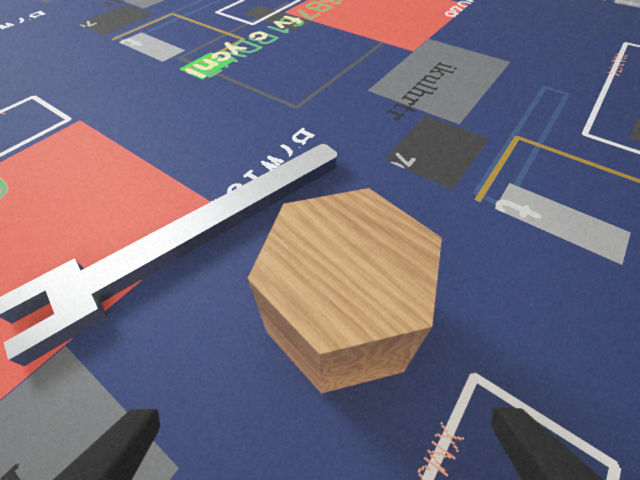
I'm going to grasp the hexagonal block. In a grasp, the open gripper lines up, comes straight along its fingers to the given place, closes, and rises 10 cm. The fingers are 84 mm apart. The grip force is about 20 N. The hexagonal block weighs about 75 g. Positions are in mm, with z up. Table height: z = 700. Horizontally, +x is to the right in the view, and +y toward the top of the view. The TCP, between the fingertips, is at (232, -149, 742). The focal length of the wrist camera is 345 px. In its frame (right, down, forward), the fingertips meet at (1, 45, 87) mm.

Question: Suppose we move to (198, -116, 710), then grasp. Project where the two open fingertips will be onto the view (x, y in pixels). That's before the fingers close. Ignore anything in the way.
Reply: (127, 337) and (345, 335)

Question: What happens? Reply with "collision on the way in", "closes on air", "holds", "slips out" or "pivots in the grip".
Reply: collision on the way in
